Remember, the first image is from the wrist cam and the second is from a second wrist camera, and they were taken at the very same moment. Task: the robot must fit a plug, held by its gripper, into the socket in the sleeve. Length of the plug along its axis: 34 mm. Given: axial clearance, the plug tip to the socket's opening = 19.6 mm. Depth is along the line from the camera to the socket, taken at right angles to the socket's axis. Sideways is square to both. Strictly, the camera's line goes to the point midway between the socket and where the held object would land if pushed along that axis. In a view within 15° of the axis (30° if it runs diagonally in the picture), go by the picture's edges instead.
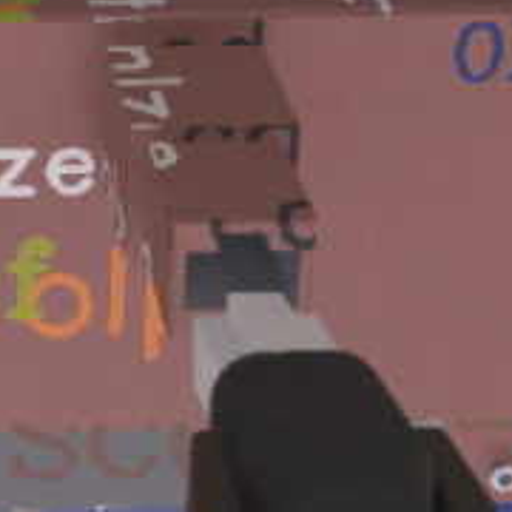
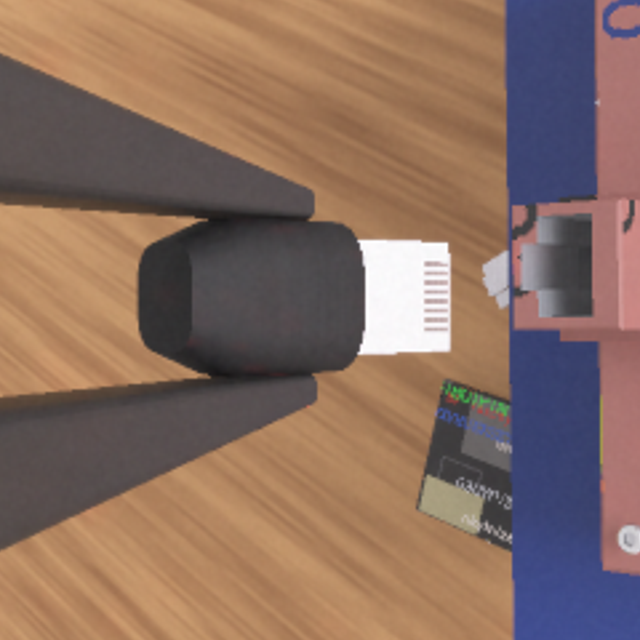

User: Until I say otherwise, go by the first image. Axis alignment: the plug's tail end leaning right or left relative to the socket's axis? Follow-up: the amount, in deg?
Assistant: 4 degrees right
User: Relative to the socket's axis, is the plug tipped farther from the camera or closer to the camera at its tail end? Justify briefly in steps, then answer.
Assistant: If it were straight, the plug would be seen about 38° from end-on
It's seen about 28° from end-on
Its tail end leans 38 - 28 = 10° closer to the camera, so its tip points farther from the camera
Answer: closer
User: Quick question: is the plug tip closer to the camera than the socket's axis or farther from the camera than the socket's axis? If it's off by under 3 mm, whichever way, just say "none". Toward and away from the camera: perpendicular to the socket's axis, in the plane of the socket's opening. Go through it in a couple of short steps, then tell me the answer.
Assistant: The first image: tip at (253, 347), socket at (242, 280)
The second image: tip at (429, 297), socket at (564, 265)
Let g be the gap along the axis, d the offset away from the first image's camera, and s the offset to the right in the first image
s ≈ -1.2 mm
In the first image it looks 6.0 mm out along the axis: 0.59 g + 0.8 d = 6.0
In the second image it looks 14.5 mm out along the axis: 0.47 g - 0.82 d + 0.33 s = 14.5
Solving: g = 19.6 mm, d = -6.9 mm
Answer: closer
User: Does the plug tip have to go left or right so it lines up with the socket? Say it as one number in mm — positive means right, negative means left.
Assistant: 1.2
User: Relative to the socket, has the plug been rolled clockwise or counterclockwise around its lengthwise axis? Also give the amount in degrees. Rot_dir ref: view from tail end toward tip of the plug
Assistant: 0 degrees
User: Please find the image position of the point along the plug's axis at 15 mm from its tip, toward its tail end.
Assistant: (294, 424)
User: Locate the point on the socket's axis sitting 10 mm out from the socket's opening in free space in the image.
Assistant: (263, 339)
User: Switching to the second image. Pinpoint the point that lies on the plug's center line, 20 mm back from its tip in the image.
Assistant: (284, 297)
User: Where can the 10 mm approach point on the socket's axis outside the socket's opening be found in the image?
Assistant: (522, 264)
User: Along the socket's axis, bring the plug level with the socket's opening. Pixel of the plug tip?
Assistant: (519, 295)
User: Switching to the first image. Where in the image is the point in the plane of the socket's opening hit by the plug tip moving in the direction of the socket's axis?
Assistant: (212, 230)
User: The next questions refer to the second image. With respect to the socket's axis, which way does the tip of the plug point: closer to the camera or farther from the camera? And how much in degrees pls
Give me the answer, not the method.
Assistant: 12 degrees closer
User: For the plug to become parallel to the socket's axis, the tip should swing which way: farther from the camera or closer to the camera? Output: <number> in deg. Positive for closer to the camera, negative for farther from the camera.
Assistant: -12
